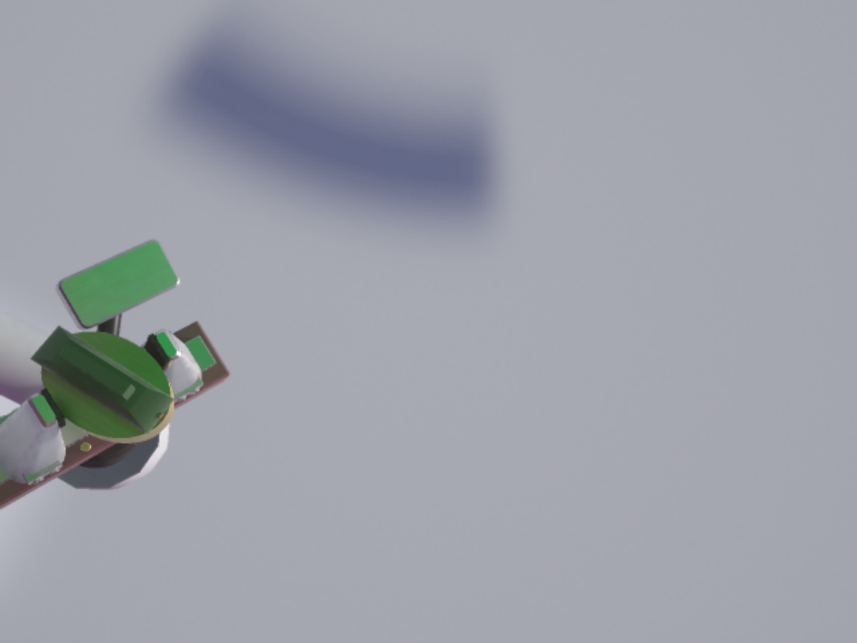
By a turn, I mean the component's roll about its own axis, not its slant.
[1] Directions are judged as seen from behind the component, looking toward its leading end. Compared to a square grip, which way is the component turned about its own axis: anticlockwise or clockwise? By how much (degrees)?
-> 23° clockwise
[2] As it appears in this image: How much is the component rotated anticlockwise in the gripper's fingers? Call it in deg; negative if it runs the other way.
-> 23
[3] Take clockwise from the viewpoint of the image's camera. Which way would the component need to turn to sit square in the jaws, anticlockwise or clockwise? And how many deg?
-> 23° clockwise
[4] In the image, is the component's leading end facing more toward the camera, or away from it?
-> toward
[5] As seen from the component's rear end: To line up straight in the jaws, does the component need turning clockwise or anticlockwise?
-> anticlockwise
